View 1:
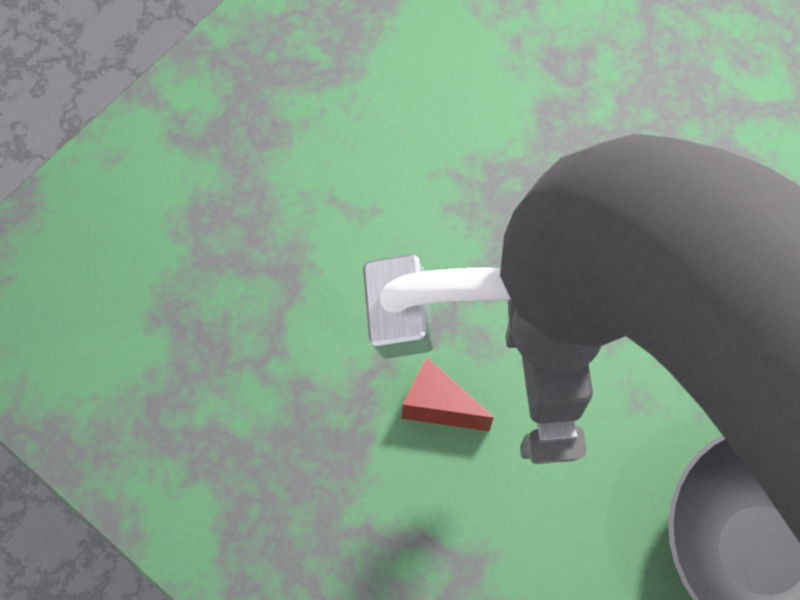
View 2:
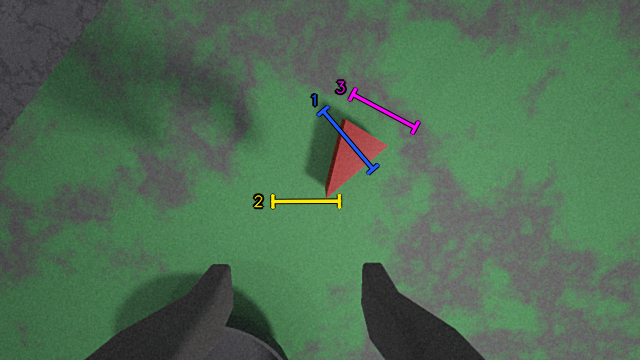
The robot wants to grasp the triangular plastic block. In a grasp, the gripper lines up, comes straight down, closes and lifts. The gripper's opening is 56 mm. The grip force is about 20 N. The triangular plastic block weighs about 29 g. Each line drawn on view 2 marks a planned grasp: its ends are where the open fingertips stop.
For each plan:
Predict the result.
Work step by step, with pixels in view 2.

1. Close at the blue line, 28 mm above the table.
Open fingertips: (323, 110) and (372, 169)
Way in: clear.
The fingers overlap it by 4 mm from their tips.
Width at the pads: 34 mm
Once gripped, the pads press on it head-on.
Weight: about 29 g
Center of mass: (350, 152), 6 mm horizontally from the middle of where it's gripped
The pads can hold that.
Answer: It's held firmly, and lifts cleanly.
